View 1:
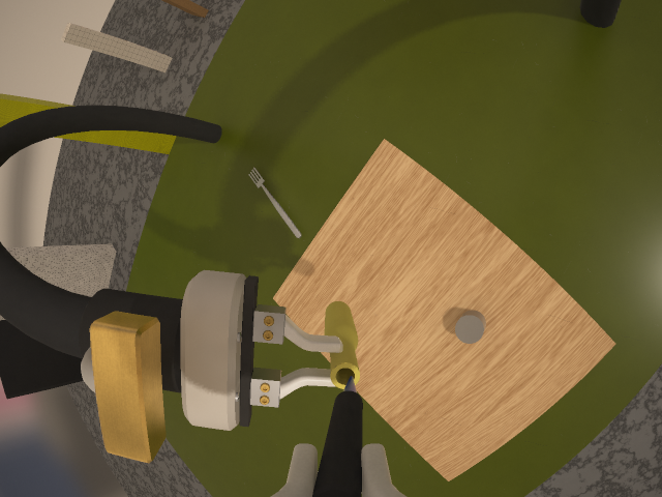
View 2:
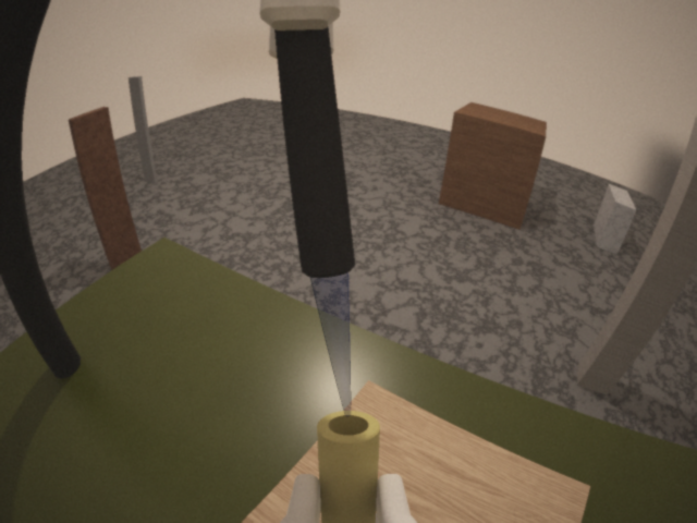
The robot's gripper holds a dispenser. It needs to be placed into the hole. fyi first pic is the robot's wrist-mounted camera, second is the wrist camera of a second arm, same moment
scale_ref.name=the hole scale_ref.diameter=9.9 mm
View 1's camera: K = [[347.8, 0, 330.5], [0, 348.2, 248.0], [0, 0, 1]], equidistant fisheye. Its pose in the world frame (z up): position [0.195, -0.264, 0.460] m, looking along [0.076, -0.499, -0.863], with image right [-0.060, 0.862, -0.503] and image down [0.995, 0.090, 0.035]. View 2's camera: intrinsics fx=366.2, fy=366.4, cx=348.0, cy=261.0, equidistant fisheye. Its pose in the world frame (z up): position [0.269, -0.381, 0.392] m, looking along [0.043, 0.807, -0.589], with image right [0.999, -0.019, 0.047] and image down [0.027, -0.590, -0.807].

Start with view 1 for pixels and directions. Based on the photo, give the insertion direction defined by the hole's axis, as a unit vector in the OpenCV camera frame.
[-0.01, -0.05, 1.00]
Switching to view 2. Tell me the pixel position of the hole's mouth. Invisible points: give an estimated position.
(348,424)
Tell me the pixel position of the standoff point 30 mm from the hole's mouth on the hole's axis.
(348,306)
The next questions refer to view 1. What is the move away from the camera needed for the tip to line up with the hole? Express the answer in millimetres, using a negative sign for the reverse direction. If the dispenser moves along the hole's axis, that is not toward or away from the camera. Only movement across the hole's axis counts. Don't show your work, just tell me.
-1
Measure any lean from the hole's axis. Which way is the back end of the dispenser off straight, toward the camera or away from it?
Toward the camera, by 8°.
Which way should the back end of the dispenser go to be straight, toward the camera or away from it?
Away from the camera, by 8°.
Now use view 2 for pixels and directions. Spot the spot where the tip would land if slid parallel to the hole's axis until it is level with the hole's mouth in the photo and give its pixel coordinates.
(348,418)
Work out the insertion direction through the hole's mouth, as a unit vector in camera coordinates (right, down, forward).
[0.00, 1.00, 0.10]
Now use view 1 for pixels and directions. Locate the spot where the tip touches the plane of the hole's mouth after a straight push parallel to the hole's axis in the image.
(351,376)
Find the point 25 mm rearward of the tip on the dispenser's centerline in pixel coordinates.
(349,393)
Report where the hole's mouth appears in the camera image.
(345,376)
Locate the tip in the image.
(351,377)
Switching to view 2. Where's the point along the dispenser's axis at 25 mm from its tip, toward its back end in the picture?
(335,323)
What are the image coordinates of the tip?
(348,414)
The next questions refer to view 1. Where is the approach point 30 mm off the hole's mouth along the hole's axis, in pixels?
(348,403)
